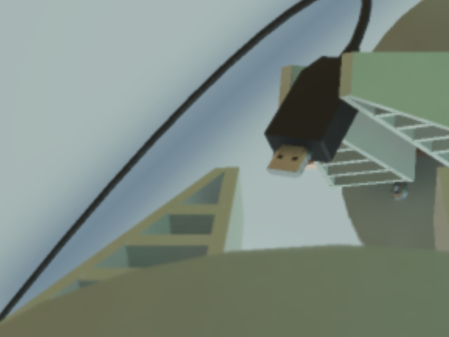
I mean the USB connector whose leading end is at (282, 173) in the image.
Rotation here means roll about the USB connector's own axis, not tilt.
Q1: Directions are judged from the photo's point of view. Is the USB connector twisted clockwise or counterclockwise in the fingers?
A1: clockwise
